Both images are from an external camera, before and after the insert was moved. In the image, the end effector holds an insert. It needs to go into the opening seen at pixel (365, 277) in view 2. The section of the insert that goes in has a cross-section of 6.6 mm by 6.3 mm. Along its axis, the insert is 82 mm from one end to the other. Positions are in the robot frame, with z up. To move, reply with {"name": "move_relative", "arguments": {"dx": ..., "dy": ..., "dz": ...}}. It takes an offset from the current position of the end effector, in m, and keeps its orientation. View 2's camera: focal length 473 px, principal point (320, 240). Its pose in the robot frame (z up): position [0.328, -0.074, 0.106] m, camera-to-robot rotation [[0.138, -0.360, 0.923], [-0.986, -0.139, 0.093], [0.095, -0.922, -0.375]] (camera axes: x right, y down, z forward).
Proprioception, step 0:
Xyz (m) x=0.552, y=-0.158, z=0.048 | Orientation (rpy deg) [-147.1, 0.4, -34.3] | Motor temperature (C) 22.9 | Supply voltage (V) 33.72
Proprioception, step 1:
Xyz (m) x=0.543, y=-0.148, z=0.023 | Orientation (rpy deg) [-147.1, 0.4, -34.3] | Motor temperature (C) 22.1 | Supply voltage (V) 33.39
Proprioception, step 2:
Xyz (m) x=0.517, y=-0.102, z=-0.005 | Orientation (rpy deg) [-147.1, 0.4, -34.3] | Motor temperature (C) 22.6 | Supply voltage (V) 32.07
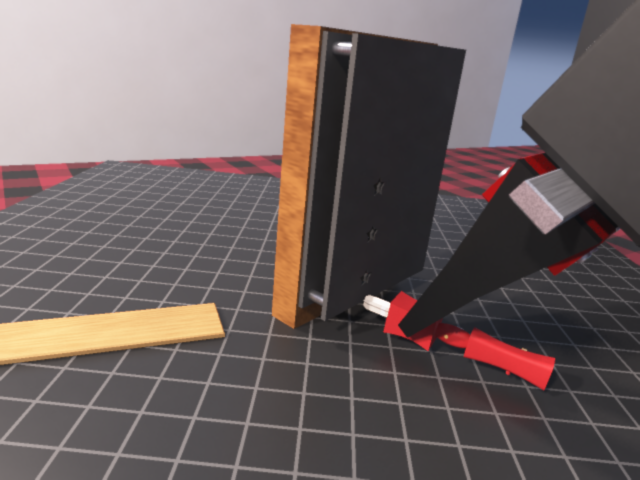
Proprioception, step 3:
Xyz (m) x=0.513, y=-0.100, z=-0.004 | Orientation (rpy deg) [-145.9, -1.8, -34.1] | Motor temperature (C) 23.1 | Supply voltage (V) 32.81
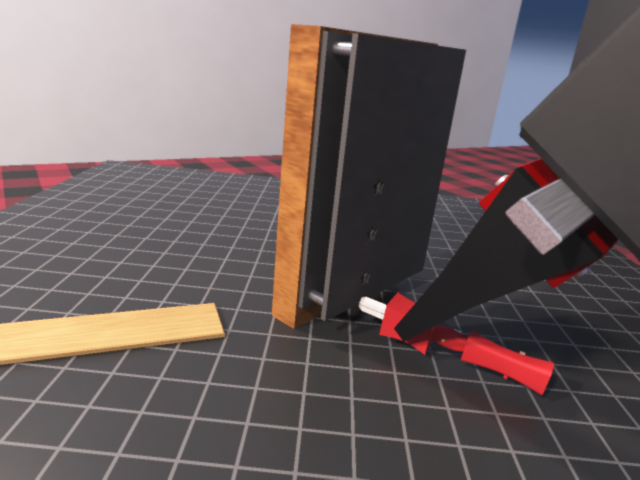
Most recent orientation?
[-145.9, -1.8, -34.1]

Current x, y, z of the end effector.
x=0.513, y=-0.100, z=-0.004

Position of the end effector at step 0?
x=0.552, y=-0.158, z=0.048

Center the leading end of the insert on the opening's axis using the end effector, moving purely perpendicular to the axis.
{"name": "move_relative", "arguments": {"dx": 0.006, "dy": -0.004, "dz": 0.009}}
